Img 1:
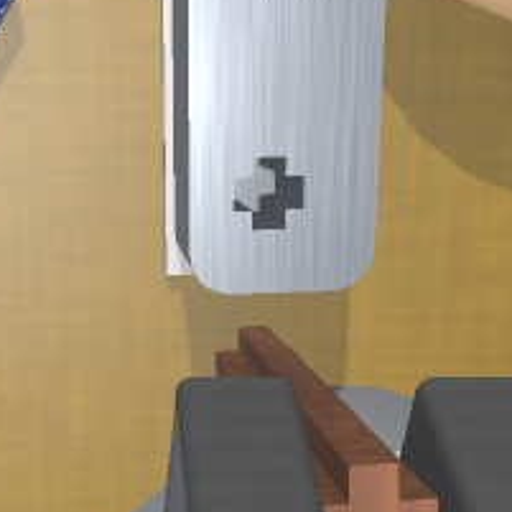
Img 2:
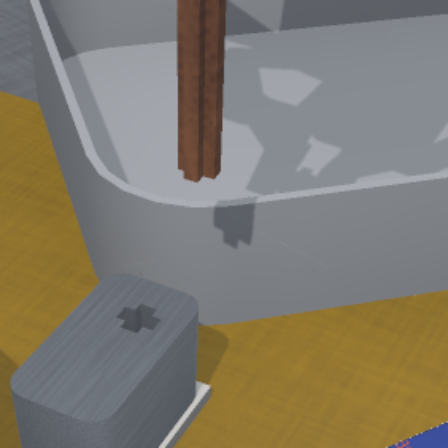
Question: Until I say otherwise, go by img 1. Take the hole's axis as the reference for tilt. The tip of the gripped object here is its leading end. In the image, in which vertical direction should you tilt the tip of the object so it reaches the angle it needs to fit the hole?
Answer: Up
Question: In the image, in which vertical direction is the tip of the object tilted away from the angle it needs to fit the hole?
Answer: Down
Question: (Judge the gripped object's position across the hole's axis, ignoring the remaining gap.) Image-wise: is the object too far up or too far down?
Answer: Too far down
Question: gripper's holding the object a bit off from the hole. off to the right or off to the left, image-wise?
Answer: to the left
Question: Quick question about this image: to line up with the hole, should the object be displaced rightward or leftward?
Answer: It should be displaced rightward.
